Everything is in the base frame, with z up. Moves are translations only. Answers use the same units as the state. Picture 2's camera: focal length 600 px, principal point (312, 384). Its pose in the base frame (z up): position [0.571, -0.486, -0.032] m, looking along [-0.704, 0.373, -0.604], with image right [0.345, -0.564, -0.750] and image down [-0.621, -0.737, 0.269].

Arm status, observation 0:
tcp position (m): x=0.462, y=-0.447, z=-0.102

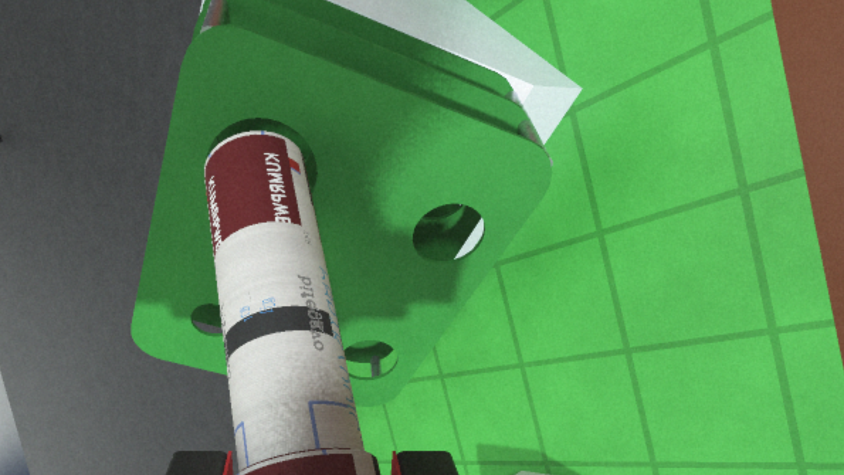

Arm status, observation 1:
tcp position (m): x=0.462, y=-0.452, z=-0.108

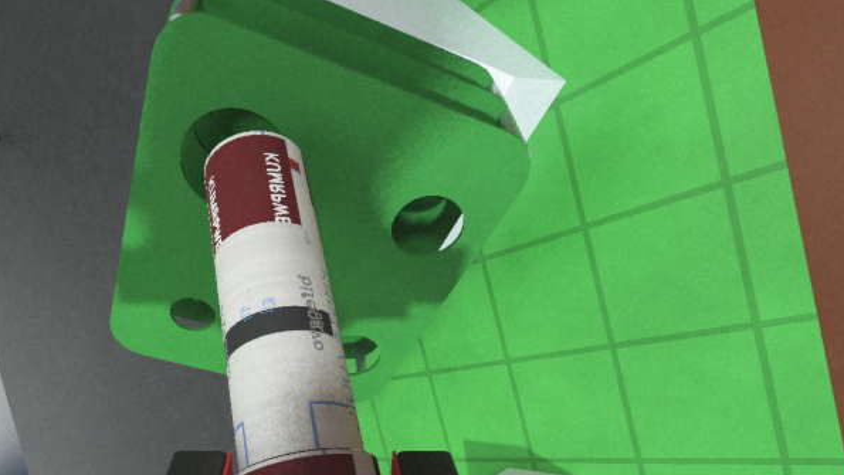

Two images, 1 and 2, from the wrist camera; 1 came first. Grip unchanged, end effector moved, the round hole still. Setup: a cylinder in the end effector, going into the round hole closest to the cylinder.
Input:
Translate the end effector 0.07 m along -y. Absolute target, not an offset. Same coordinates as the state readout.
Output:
x=0.462, y=-0.522, z=-0.108
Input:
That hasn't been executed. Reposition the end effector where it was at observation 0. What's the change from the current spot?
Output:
x=0.000, y=0.005, z=0.006
